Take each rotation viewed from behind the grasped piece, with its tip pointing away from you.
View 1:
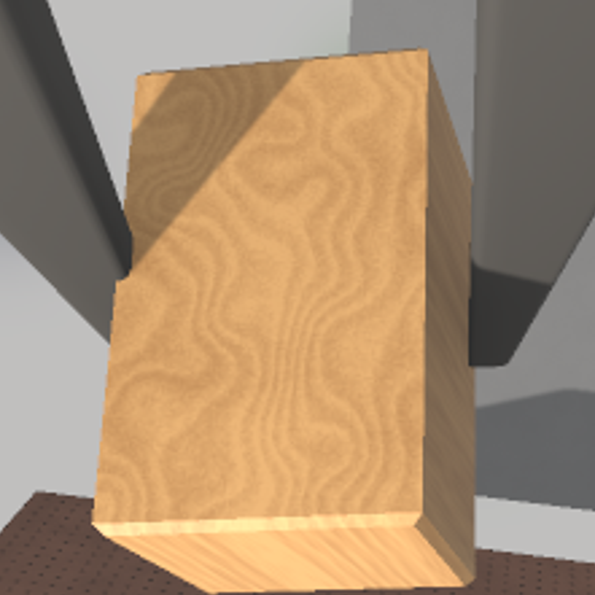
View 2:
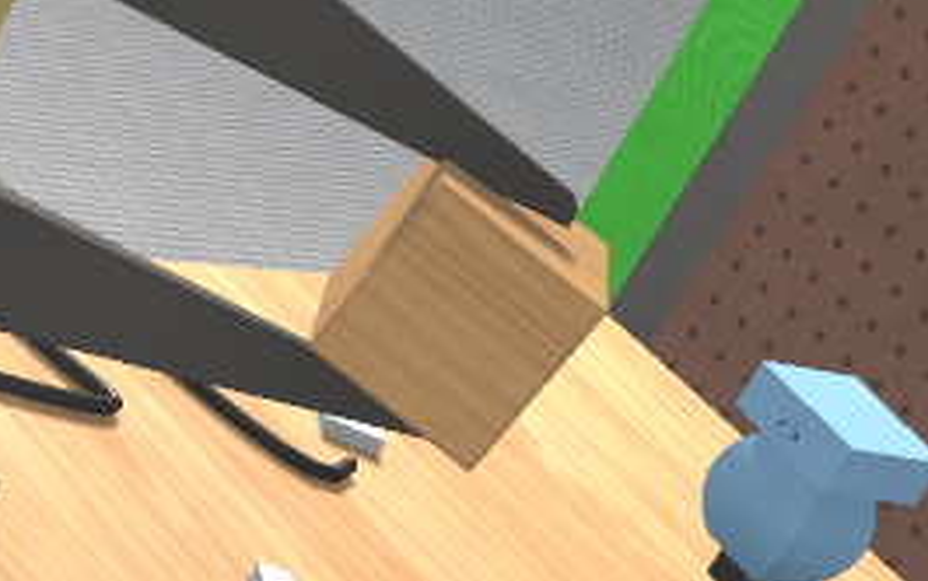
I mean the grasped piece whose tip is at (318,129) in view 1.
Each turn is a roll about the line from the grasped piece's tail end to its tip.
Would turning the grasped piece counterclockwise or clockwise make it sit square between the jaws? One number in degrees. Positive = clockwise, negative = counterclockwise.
10

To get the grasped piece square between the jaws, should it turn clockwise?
yes
